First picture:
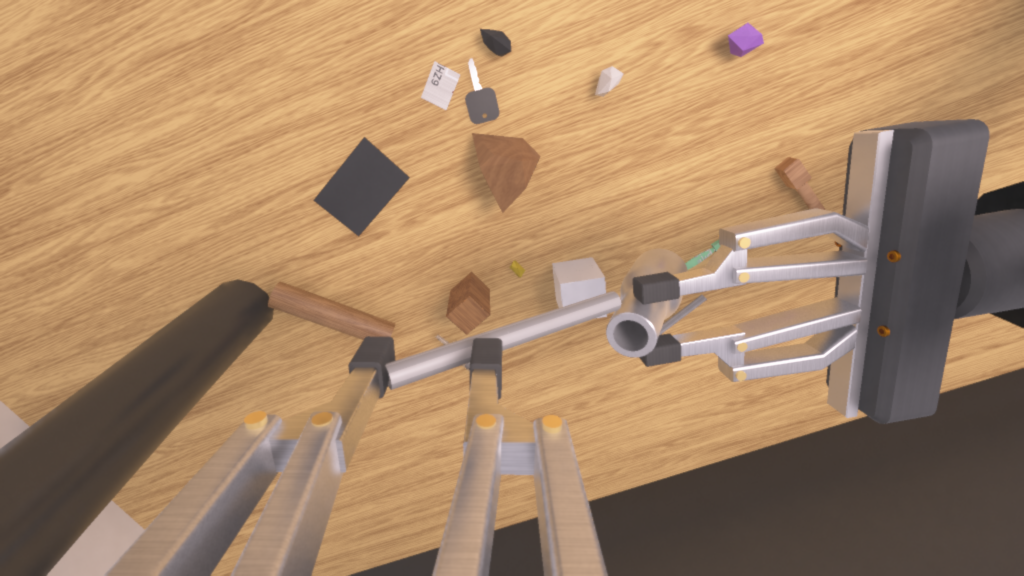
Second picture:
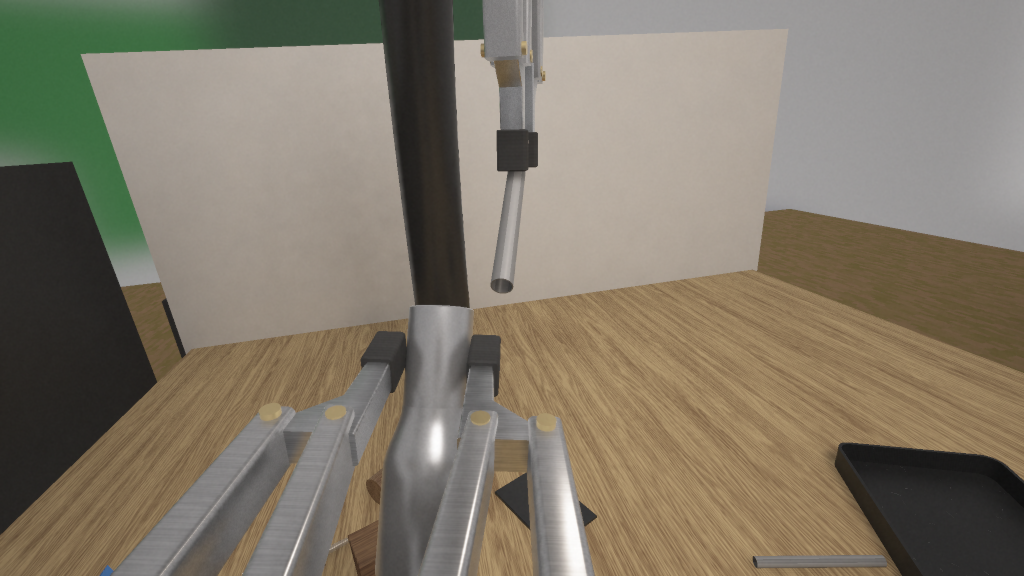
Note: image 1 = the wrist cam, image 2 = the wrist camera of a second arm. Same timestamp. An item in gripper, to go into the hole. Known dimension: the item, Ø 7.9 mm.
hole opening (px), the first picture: [630, 335]
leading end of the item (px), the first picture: [613, 300]
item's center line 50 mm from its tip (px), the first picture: [506, 337]
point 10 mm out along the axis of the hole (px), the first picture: [625, 346]
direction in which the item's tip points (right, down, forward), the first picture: [0.85, -0.23, 0.47]
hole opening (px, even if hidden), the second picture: [442, 308]
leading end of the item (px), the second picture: [501, 286]
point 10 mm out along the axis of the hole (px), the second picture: [443, 278]
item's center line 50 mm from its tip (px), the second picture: [513, 195]
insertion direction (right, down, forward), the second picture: [-0.04, 0.99, -0.15]
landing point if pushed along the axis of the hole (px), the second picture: [500, 311]
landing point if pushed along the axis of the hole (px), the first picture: [619, 292]
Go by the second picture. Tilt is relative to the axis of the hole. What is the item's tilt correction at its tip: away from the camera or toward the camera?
The tip needs 32° away from the camera.
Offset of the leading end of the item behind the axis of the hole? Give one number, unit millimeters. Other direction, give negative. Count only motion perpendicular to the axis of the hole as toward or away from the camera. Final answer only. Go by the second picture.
1.9
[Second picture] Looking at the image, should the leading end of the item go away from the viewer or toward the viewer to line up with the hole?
toward
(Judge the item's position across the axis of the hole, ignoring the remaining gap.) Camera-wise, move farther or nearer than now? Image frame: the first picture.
Farther
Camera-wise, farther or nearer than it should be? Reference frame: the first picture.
Nearer
